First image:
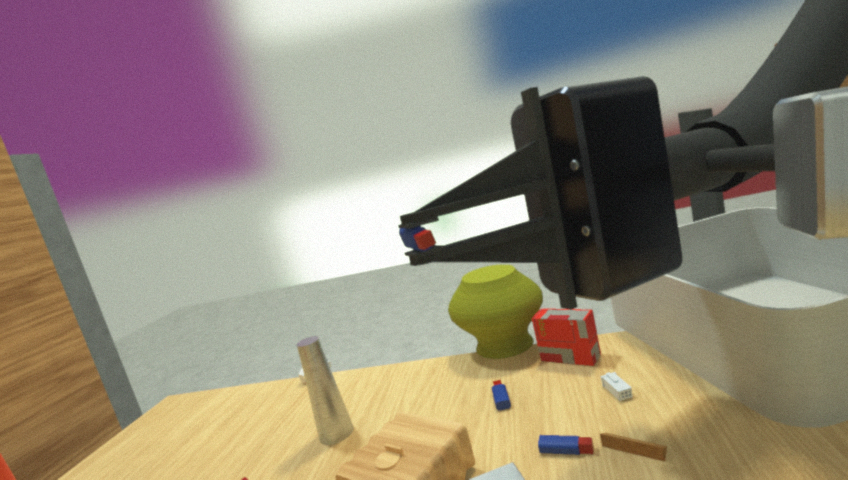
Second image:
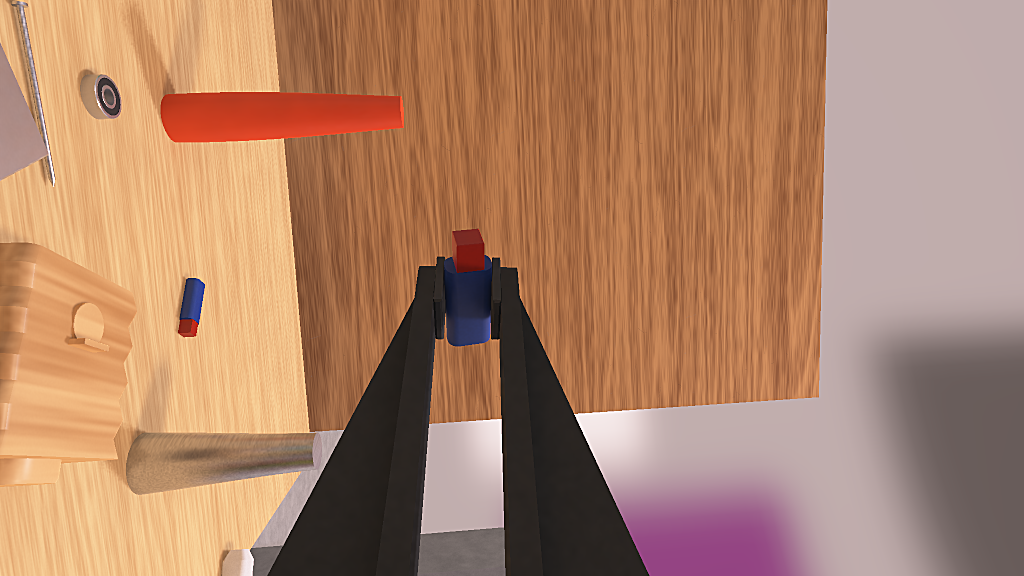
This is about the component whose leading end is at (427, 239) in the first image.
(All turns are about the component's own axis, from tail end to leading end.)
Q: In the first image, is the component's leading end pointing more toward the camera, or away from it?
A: toward

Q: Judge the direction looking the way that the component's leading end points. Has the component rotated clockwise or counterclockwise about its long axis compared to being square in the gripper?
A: clockwise

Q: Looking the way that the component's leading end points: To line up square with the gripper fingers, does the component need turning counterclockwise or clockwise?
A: counterclockwise
